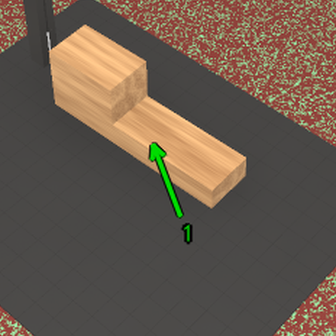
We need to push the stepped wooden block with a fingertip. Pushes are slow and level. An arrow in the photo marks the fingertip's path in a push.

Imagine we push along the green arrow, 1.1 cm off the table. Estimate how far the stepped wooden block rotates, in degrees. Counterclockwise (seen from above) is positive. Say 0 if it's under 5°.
13
